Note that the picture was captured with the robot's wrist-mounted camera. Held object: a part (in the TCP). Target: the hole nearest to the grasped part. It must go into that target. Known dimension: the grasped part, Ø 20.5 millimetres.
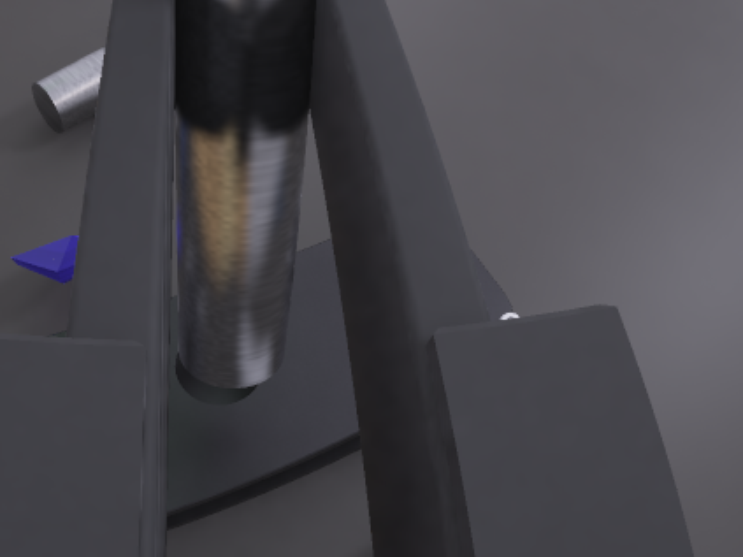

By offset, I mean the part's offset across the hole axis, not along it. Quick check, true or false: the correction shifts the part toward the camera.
False

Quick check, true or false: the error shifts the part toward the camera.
True

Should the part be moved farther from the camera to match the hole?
Yes

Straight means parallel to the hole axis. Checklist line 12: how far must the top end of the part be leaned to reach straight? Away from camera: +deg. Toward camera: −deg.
-19°

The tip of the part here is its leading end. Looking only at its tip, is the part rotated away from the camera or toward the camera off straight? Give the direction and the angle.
Toward the camera, 19°

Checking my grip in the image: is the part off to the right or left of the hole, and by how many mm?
Right, 2.3 mm

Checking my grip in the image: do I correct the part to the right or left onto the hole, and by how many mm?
Left, 2.3 mm

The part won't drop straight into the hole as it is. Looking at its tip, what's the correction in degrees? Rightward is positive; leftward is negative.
-2°
